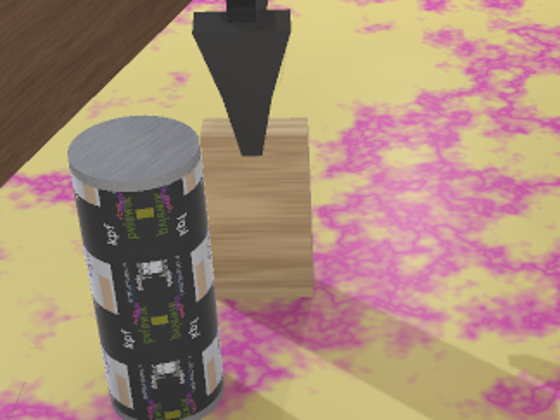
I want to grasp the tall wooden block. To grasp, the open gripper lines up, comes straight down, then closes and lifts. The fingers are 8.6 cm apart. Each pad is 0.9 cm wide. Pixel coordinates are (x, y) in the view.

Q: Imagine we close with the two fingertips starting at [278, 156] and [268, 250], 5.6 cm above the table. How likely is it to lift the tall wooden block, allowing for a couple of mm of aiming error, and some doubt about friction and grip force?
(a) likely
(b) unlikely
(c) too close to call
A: a
